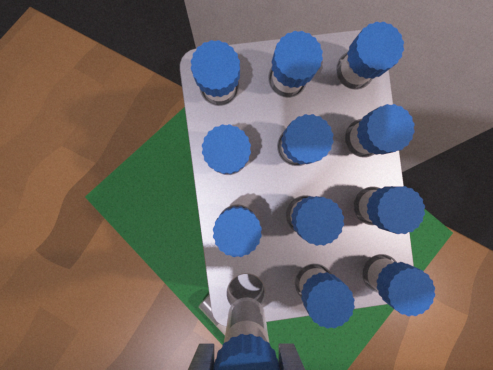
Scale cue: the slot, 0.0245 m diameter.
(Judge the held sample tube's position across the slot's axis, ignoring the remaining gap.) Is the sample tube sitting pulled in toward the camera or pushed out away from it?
Pushed out away from the camera, 4.4 mm.
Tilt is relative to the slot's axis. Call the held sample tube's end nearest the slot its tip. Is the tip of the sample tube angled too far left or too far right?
Too far right
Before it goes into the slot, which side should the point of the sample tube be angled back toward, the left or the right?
It should be angled back toward the left.
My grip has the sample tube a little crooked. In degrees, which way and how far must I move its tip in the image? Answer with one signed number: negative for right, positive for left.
1.9°
